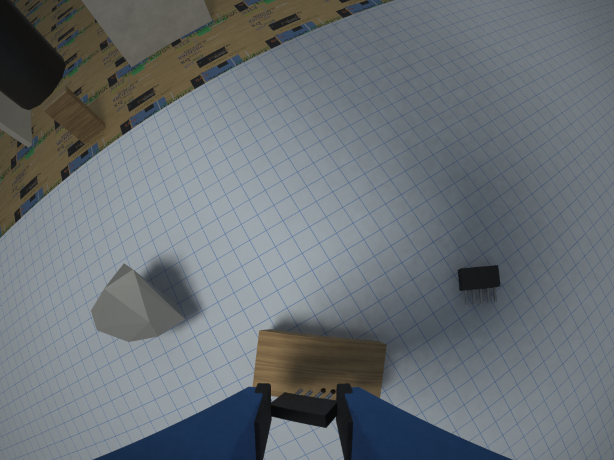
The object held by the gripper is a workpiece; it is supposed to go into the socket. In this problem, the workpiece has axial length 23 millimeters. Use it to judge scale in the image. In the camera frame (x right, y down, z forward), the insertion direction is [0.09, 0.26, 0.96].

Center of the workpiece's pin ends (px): (320, 393)
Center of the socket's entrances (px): (343, 392)
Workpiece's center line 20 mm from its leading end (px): (299, 413)
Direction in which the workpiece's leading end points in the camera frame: [0.47, -0.03, 0.88]
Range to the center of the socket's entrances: 17.9 cm
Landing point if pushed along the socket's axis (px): (322, 386)
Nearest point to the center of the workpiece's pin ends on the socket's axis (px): (343, 400)
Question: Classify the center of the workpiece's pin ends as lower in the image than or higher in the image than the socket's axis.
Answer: Higher
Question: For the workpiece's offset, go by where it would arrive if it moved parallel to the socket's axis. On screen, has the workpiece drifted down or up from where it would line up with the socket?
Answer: Up
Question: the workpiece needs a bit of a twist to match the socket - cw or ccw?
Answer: cw
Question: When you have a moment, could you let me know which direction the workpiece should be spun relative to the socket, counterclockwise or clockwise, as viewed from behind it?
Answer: Clockwise
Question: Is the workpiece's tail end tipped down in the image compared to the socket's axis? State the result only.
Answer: Yes
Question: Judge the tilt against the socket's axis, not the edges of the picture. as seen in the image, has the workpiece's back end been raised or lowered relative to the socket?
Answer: it's been lowered.
